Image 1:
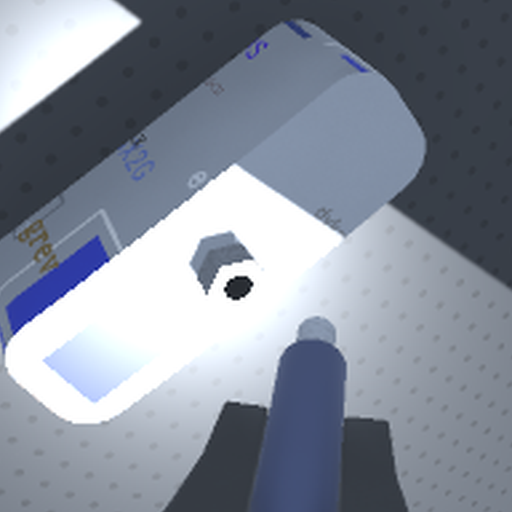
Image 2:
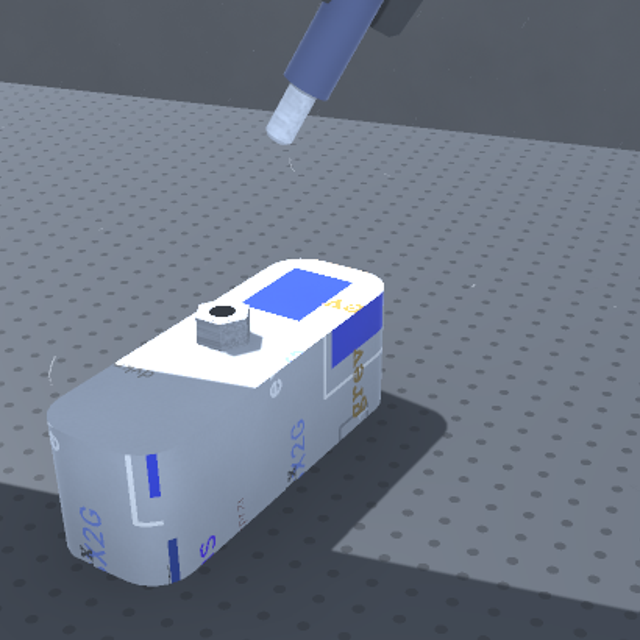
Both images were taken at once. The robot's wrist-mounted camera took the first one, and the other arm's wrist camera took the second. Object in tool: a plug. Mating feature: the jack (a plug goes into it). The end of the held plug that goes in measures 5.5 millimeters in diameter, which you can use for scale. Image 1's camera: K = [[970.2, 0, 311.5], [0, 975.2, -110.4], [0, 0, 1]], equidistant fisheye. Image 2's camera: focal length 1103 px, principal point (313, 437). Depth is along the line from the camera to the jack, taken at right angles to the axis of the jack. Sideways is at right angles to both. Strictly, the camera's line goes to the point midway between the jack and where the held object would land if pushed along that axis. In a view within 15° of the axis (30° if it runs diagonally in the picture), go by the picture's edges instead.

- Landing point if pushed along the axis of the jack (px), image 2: (281, 351)
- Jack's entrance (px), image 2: (222, 311)
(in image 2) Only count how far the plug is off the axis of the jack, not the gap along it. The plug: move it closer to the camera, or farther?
Farther
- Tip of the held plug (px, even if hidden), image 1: (317, 330)
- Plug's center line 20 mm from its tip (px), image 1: (308, 402)
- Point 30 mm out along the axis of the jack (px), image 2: (215, 180)
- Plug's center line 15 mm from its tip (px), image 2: (316, 66)
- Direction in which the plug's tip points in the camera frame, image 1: [0.06, -0.04, 1.00]
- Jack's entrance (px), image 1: (238, 287)
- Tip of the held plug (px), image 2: (276, 139)
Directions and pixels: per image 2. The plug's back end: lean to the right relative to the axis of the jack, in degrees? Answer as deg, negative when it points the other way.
30
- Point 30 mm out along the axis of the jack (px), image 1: (302, 379)
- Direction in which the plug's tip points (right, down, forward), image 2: [-0.49, 0.75, 0.44]
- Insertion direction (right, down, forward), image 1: [-0.42, -0.20, 0.89]
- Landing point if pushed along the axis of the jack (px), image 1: (213, 191)
